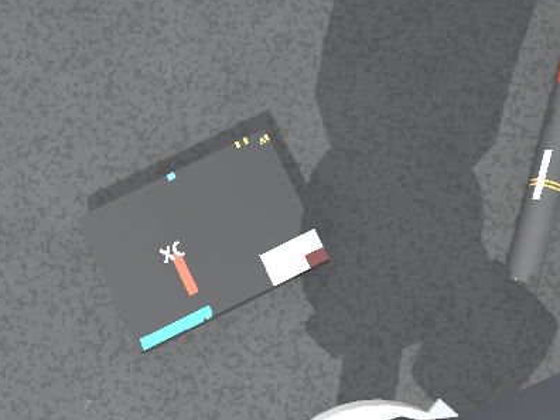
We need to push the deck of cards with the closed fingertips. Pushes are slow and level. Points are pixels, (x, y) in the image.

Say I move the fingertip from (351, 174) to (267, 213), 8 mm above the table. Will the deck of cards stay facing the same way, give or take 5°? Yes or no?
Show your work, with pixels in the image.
In the image, it goes mostly left.
The center of mass is at (204, 241).
The push's line passes through the center of mass.
Pushing left, through the center of mass, slides it with almost no turn.
Answer: Yes
